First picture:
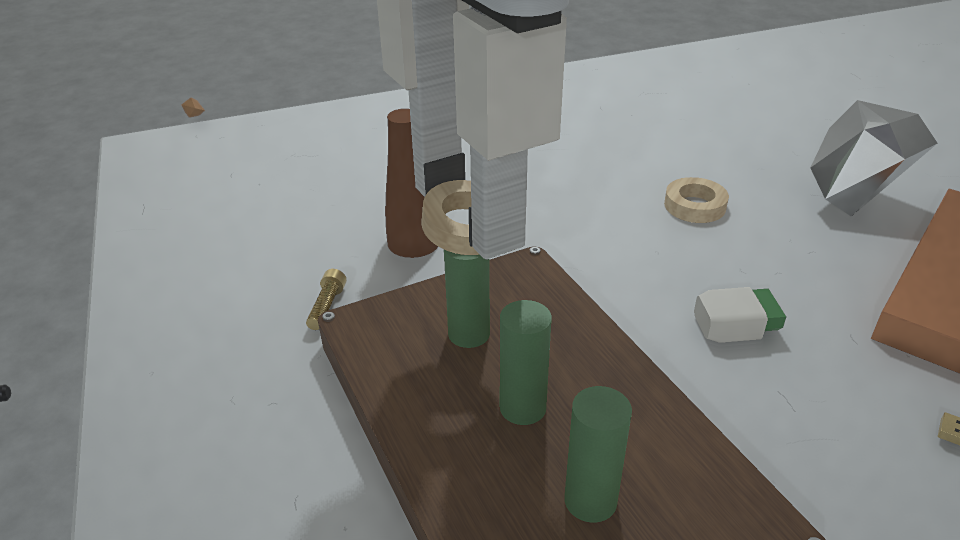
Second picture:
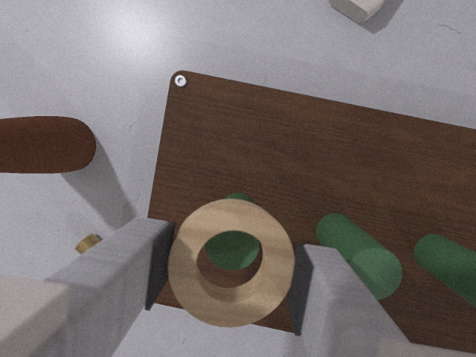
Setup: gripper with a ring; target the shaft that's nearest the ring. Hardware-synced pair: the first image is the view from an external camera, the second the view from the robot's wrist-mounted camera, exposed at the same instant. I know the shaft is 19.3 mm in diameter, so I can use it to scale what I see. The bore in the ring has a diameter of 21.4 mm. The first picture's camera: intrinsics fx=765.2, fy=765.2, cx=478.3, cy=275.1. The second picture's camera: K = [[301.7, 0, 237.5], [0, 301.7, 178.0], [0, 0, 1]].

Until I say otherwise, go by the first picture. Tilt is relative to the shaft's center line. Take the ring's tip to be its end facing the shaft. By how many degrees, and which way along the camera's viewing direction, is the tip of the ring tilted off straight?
6° away from the camera
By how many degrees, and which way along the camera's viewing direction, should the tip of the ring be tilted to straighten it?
6° toward the camera
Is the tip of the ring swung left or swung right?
It's swung left.
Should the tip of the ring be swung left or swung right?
It should be swung right.
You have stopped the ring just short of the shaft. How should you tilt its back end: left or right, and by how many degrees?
Left, 7°
